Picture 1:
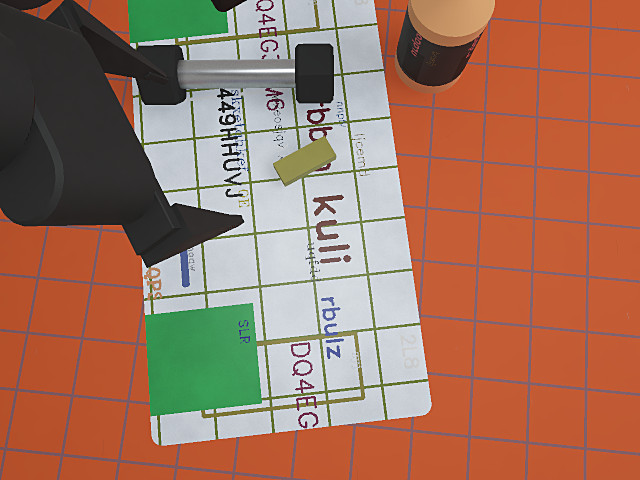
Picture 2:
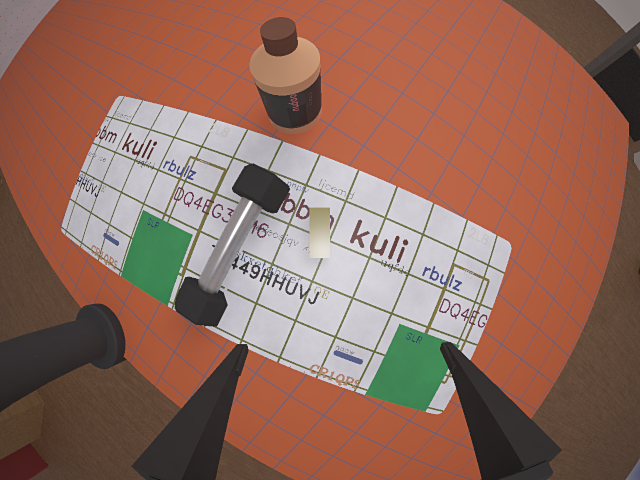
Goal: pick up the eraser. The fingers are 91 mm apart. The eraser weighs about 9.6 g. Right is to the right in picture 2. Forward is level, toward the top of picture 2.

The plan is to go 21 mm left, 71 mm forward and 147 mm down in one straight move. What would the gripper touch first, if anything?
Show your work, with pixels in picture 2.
Path of the gripper's tip: (346, 350) to (313, 229)
Height above the table: 171 mm to 24 mm
Nothing is in the way.
Answer: Nothing
